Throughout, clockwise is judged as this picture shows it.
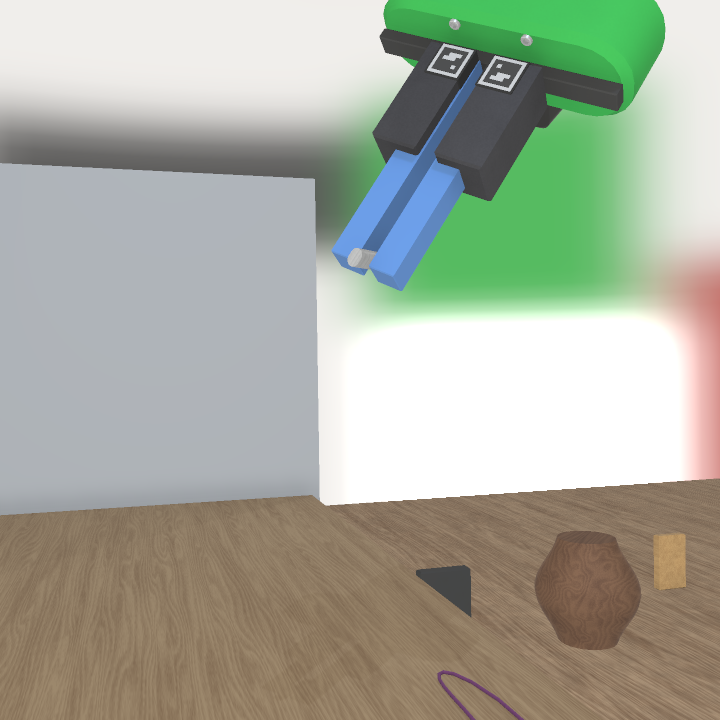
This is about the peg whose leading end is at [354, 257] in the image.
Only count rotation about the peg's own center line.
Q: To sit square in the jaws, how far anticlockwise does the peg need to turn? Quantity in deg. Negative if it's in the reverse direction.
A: 18

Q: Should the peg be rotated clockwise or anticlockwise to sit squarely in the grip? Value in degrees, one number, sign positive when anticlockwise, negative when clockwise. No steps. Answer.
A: 18
